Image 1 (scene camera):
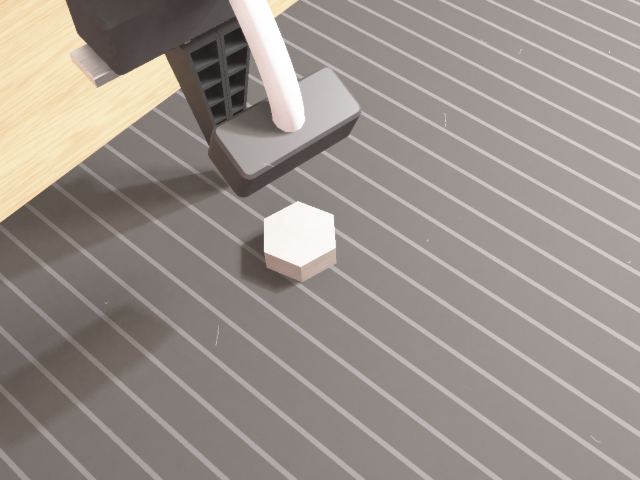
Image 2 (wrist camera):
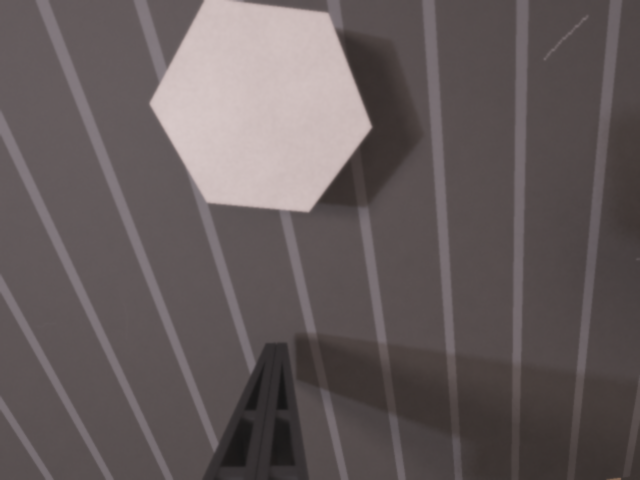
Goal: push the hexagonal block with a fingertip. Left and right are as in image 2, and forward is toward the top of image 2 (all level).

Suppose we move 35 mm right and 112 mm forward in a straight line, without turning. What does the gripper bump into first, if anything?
The hexagonal block
